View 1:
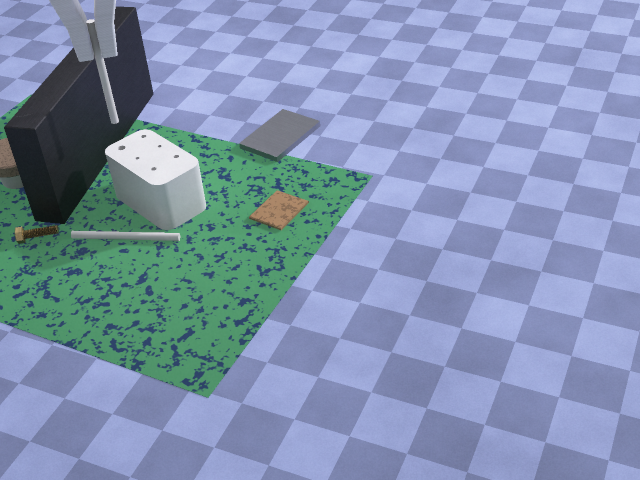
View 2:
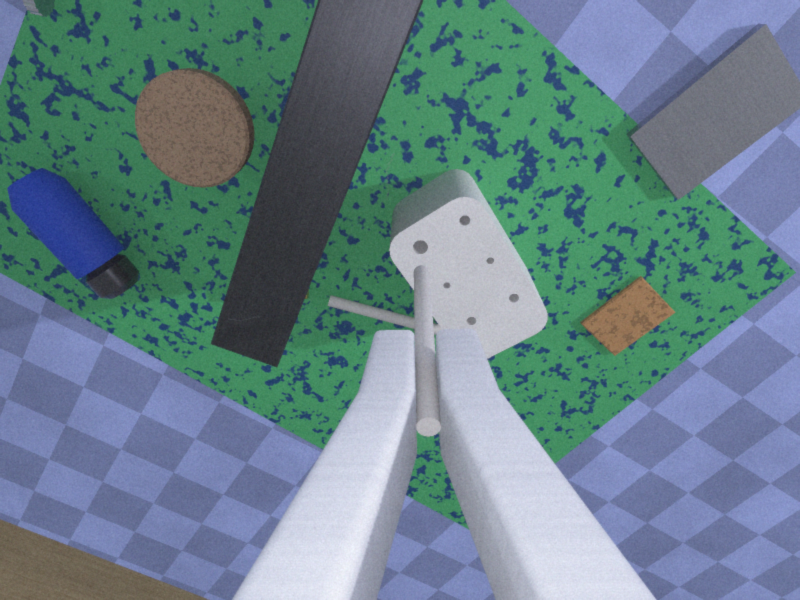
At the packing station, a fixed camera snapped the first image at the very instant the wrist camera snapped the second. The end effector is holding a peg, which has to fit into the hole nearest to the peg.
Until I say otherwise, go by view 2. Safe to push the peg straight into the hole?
Yes. It's lined up and straight, so push it straight in.
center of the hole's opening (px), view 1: (121, 147)
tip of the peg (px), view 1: (114, 121)
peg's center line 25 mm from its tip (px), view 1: (106, 87)
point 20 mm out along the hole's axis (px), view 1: (115, 122)
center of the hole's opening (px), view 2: (420, 247)
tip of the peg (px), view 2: (421, 272)
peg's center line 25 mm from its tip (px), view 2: (423, 311)
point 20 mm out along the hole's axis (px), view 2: (421, 271)
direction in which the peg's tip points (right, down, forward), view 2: [0.02, -0.49, 0.87]
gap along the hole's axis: 20.4 mm
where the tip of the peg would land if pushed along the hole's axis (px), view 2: (420, 247)
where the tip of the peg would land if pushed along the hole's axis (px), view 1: (121, 147)
